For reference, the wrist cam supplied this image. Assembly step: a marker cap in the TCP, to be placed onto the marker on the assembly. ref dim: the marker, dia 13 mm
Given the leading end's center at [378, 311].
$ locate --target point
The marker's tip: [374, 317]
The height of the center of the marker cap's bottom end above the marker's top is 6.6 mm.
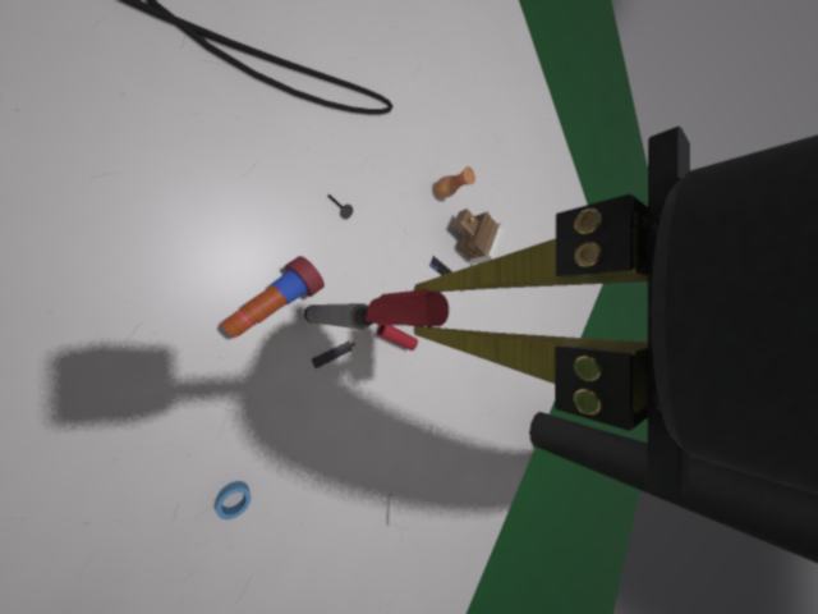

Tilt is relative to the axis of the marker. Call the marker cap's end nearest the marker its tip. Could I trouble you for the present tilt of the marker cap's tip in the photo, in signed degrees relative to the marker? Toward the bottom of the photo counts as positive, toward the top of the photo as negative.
+2°
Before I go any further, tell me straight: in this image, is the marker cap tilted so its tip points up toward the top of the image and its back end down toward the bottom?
No
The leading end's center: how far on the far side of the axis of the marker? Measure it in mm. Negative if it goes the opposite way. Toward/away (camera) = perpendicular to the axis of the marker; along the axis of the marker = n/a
-0.5
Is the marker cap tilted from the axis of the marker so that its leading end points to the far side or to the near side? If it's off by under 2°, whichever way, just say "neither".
Near side
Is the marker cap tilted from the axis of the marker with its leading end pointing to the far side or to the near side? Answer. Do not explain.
Near side
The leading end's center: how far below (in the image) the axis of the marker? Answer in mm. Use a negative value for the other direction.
-3.9
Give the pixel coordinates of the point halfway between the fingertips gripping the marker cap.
[416, 309]
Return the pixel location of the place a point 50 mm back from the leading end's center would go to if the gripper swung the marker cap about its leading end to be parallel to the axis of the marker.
[430, 312]
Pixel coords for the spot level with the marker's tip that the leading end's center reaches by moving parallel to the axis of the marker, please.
[373, 311]
